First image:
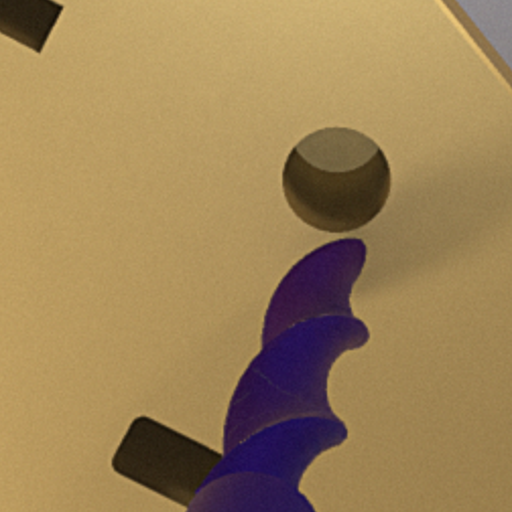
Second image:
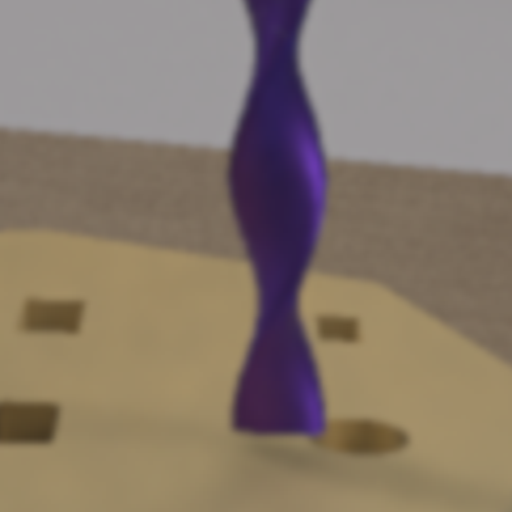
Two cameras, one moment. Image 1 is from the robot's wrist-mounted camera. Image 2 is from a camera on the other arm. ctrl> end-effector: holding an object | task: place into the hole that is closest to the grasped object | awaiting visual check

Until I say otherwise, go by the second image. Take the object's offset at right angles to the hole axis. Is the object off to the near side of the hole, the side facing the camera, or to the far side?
near
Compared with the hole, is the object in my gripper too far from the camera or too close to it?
It's too close to the camera.
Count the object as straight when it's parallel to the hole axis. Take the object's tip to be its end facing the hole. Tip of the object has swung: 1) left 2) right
2
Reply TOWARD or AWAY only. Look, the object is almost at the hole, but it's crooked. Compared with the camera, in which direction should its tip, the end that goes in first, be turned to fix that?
AWAY
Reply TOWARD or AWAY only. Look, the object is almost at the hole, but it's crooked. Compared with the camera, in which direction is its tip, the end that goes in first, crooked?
TOWARD
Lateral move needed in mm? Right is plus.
8.2 mm
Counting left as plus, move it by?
-8.2 mm
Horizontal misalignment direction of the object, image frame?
left
